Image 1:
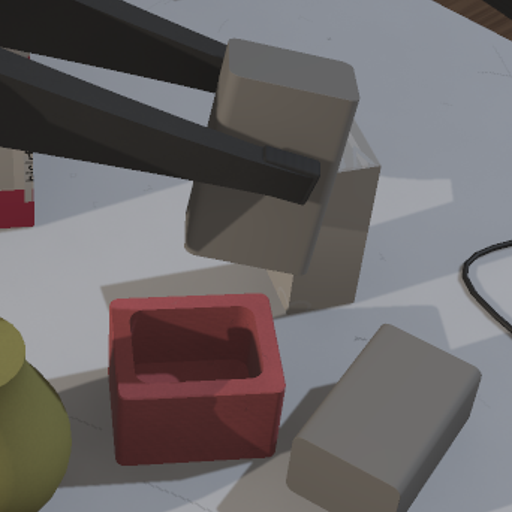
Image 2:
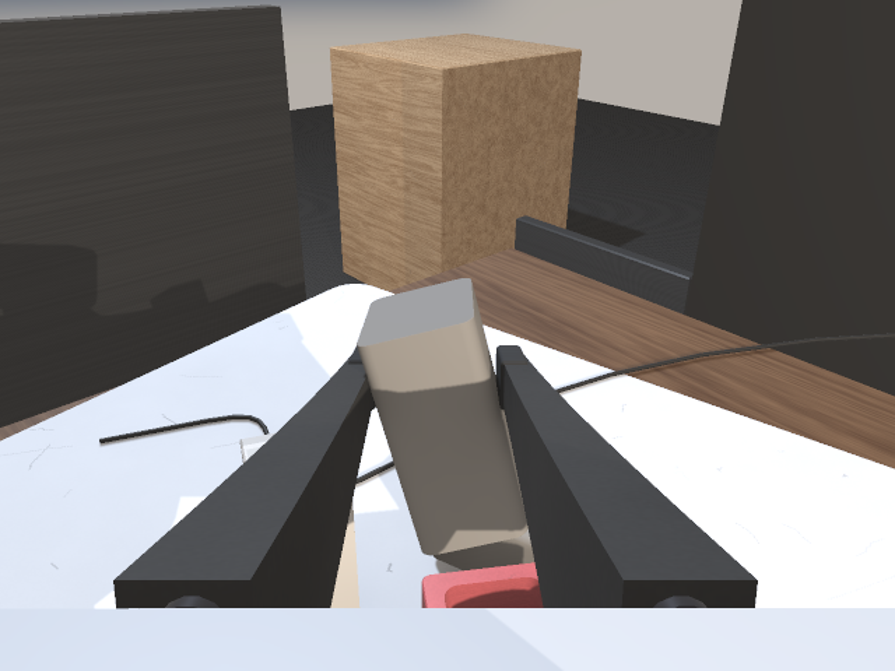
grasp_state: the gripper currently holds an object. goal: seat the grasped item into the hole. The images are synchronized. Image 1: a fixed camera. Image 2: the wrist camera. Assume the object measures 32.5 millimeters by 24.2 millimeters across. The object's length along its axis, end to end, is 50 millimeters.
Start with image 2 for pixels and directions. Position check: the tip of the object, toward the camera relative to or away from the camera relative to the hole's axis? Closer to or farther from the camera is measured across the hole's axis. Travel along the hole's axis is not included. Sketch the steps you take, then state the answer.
Image 2: bottom at [473, 505], hole at [506, 635]
Image 1: bottom at [245, 242], hole at [196, 343]
Let g be the gap along the axis, d the offset away from image 2's camera, and s the offset to the right in image 2
s ≈ -9.7 mm
In image 2 it looks 27.6 mm out along the axis: 0.64 g + 0.77 d + 0.03 s = 27.6
In image 1 it looks 10.6 mm across the axis (right is positive): 1.0 d - 0.08 s = 10.6
Solving: g = 31.8 mm, d = 9.8 mm
So: away

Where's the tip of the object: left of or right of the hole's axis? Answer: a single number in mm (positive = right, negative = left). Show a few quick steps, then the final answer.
Bottom at [473, 505], hole at [506, 635]
Gap along the axis ≈ 31.7 mm
Pushed straight in, it lands at [469, 600]
Its miss has a component of 38.6 px left
Scale that way ≈ 3.99 px/mm
Offset = 38.6 / 3.99 = 9.7 mm
So: -9.7

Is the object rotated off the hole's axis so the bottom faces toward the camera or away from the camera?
toward

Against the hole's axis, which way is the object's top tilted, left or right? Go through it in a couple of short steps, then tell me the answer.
Bottom at [473, 505]
50 mm back along its center line: [418, 311]
If it were straight, that would be at [479, 317]
The difference has a component of 63.5 px left
At about 4.74 px/mm, that's 63.5 / 4.74 = 13.4 mm
Its top leans asin(13.4 / 50) = 16° that way, so its bottom points right
So: left

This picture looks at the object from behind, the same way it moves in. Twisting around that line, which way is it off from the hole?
Clockwise.
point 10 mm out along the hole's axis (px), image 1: [198, 319]
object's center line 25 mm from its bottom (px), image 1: [268, 159]
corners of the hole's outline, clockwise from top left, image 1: [128, 310], [252, 305], [266, 377], [135, 384]
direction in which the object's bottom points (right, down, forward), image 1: [-0.24, 0.84, 0.49]
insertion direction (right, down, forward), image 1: [-0.10, 0.70, 0.71]
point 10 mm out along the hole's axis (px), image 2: [508, 606]
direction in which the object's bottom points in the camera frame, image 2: [0.25, 0.91, 0.33]
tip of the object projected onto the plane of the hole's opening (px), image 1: [236, 323]

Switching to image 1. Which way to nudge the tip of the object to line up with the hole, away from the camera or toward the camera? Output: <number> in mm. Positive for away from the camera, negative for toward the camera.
-9.1

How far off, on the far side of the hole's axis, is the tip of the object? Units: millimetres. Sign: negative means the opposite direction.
+9.1
